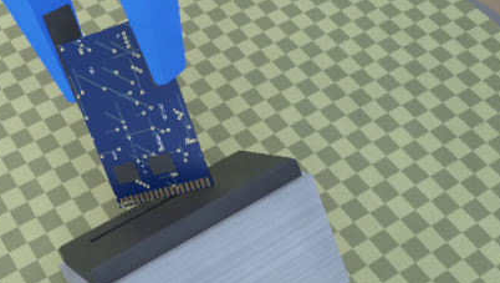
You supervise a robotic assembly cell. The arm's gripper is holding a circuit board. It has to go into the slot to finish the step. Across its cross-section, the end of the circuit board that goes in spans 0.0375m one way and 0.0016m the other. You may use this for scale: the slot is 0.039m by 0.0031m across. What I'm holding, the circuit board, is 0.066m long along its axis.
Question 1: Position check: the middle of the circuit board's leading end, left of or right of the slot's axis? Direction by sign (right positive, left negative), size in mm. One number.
13.0
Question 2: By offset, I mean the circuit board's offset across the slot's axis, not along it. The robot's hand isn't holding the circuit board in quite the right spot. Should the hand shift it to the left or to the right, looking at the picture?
It should shift it to the left.
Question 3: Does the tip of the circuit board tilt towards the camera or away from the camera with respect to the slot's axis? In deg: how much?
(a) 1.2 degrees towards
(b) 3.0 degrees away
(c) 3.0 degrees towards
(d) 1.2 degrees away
b
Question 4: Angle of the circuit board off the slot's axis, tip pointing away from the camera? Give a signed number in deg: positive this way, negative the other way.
3.0
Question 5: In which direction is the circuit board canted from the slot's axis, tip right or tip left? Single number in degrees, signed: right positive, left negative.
-1.3
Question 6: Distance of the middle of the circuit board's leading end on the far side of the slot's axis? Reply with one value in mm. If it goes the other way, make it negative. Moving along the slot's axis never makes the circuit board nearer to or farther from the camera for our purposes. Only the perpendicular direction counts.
5.4
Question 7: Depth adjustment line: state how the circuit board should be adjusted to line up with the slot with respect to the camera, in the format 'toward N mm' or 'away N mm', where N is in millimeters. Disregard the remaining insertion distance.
toward 5.4 mm
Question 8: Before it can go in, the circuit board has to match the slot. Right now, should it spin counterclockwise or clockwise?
counterclockwise
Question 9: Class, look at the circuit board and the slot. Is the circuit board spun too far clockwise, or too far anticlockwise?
clockwise
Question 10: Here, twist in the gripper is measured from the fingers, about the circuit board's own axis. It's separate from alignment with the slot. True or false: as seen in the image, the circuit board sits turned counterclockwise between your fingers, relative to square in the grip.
True
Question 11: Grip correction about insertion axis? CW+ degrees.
+20.2°
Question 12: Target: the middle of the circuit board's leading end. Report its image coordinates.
(165, 196)
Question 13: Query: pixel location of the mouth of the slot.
(136, 216)
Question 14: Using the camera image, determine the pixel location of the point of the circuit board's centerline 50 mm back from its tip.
(119, 73)
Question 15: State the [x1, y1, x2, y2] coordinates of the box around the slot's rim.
[89, 192, 181, 242]
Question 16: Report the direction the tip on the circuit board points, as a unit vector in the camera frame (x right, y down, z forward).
[0.36, 0.90, 0.26]
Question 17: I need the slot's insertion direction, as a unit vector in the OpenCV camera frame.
[0.38, 0.90, 0.21]
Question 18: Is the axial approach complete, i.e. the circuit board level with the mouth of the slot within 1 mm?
Yes
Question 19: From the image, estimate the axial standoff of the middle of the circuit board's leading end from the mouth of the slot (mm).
0.9 mm
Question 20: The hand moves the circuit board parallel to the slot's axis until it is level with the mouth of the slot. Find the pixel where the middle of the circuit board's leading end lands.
(166, 198)
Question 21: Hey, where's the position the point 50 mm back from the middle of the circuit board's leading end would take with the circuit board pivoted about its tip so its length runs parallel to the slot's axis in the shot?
(115, 73)
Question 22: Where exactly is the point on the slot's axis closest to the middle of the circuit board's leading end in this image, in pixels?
(135, 214)
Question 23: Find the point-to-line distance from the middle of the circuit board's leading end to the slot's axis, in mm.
14.0 mm
